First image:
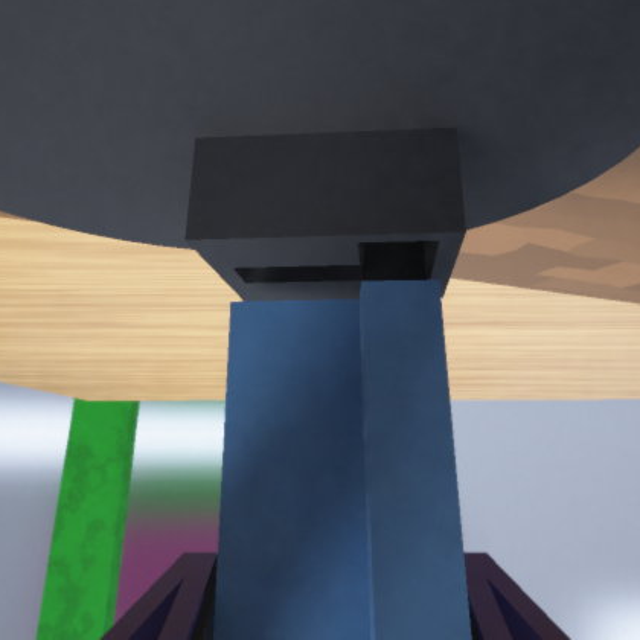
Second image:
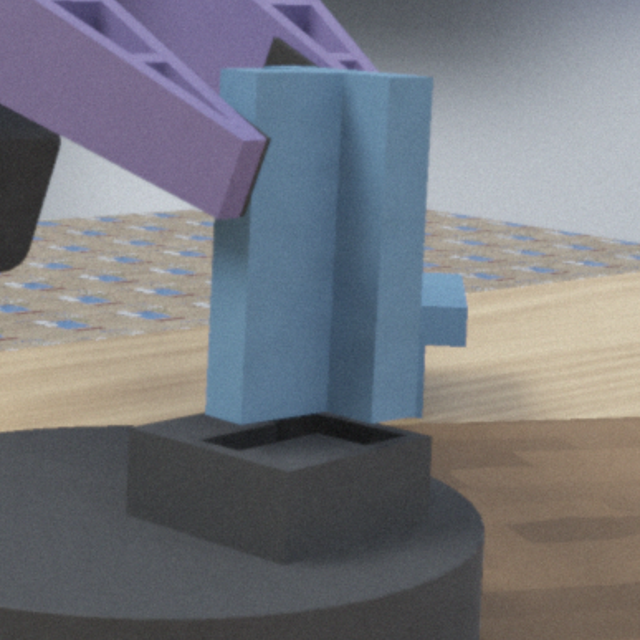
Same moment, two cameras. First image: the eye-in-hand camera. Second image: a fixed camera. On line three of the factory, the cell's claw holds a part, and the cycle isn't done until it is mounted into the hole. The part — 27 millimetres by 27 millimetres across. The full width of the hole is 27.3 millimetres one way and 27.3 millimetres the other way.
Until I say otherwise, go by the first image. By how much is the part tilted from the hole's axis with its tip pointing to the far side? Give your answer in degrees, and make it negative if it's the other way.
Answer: 0.2
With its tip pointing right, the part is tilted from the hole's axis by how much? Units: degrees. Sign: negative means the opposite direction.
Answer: -0.9
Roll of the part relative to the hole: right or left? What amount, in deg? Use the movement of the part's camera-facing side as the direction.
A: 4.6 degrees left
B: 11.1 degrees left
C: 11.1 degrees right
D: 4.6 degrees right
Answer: D
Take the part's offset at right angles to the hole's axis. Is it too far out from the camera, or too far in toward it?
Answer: Too far out from the camera, 2.4 mm.
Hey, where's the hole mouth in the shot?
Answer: (334, 273)
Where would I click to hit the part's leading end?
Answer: (329, 306)
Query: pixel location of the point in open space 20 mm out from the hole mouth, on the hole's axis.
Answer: (335, 425)
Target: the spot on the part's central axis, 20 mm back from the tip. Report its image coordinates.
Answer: (332, 460)
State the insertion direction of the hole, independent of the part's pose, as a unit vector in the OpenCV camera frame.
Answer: [0.00, -0.92, 0.40]
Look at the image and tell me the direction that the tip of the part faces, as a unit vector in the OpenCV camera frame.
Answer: [-0.02, -0.91, 0.40]
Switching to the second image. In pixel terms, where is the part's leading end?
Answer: (289, 409)
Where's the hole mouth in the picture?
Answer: (280, 431)
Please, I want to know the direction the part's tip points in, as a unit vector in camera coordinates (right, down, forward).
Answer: [-0.05, 1.00, 0.08]
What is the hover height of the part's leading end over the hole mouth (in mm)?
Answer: 4.1 mm
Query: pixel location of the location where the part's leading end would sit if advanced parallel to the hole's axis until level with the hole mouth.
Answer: (288, 435)
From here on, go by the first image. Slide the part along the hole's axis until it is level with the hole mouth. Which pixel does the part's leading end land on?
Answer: (330, 278)
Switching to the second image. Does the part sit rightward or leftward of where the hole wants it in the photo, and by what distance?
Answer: Rightward, 1.2 mm
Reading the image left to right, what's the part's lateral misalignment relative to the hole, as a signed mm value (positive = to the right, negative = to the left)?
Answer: +1.2 mm
